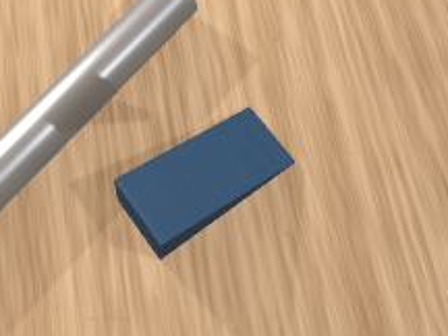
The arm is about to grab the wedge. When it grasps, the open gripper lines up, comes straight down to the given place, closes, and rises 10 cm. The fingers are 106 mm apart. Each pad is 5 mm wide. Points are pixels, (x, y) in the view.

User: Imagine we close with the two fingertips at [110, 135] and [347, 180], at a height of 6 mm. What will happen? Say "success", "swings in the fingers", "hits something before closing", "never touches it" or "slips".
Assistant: slips
